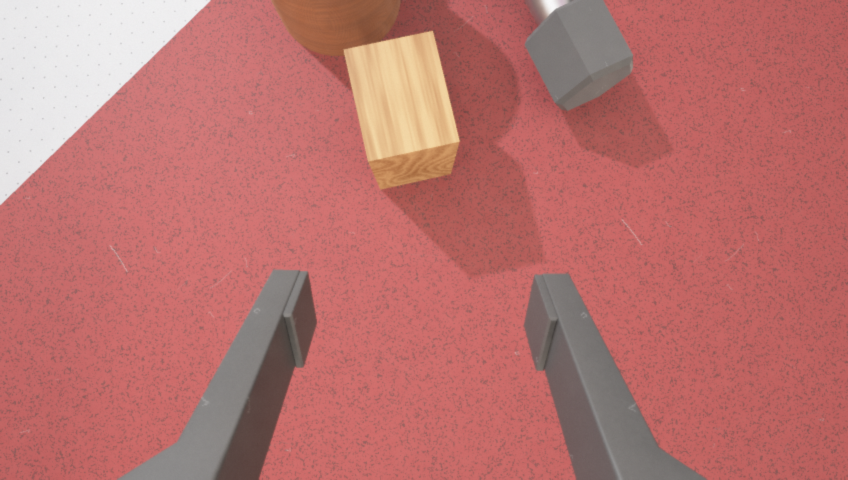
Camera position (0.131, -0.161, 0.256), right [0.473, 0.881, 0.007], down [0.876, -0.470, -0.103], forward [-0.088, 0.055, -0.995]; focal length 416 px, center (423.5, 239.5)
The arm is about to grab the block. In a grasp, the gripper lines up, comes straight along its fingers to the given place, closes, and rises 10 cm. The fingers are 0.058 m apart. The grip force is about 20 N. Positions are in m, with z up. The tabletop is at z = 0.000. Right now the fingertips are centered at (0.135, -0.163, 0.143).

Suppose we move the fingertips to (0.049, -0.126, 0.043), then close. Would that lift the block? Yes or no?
Yes

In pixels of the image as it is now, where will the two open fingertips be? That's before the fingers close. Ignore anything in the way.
(351, 114) and (461, 116)
